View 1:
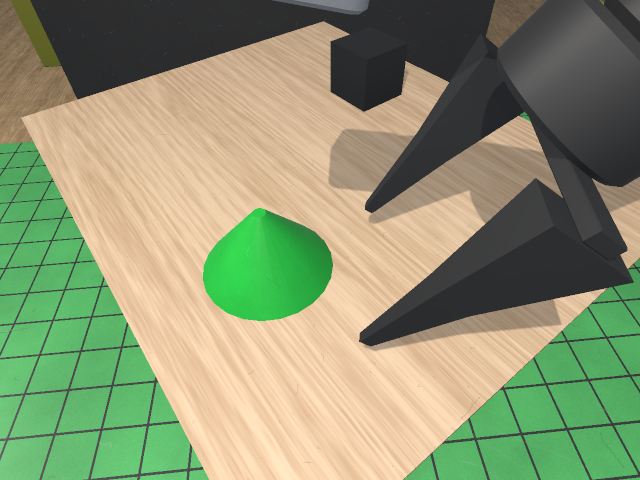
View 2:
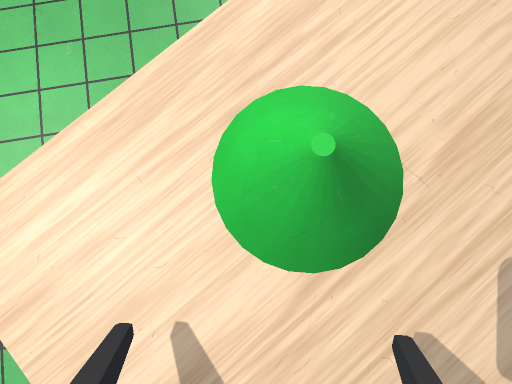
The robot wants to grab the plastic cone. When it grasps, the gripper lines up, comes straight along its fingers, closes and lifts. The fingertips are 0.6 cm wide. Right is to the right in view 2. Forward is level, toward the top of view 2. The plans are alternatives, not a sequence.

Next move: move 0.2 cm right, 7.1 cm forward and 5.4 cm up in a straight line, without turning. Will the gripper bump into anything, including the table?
No

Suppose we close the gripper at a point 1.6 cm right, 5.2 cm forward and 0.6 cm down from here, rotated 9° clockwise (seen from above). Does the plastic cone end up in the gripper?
No

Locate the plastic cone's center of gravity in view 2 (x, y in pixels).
[310, 168]
